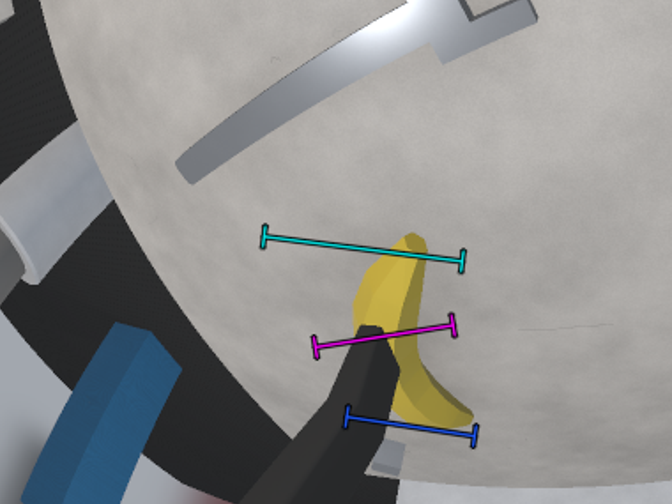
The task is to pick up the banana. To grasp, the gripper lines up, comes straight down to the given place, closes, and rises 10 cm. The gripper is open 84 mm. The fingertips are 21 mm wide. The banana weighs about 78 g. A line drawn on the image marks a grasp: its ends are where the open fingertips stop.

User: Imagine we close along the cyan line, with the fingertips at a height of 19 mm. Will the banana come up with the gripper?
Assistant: No
